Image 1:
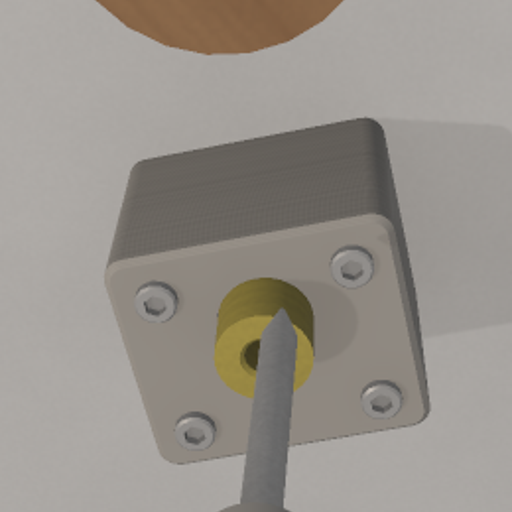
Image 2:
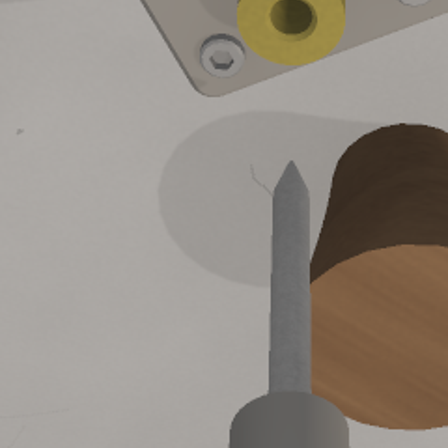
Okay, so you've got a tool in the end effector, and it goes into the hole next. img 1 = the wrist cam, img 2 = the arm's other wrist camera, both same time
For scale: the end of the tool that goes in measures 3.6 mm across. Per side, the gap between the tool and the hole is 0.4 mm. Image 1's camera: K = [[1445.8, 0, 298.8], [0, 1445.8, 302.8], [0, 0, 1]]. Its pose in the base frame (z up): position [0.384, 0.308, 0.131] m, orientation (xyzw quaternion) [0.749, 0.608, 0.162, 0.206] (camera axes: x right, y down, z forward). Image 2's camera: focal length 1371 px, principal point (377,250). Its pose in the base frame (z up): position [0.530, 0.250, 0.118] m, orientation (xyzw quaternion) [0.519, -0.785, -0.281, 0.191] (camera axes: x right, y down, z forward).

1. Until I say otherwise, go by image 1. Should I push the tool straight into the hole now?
No. Swing the tool's tail end 2° right, pivoting on its tip. Move the tool 2 mm left and 12 mm away from the camera. Then guide it straight in.
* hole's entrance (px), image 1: (263,358)
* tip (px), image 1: (282,310)
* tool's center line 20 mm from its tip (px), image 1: (270,423)
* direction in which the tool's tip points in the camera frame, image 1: [0.04, -0.50, 0.86]
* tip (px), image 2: (291,162)
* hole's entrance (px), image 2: (291,19)
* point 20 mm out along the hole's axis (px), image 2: (282,131)
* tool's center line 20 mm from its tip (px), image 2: (290,290)
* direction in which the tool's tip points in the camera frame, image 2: [-0.04, -0.64, 0.77]
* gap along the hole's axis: 9 mm
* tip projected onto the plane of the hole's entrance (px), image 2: (294,114)
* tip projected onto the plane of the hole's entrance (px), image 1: (283,268)
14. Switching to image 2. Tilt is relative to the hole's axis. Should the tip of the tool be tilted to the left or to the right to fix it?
The tip should be tilted to the right.
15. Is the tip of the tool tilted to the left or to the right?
The tip is tilted to the left.
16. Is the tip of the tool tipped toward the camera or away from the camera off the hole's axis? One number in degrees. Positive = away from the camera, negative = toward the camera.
0
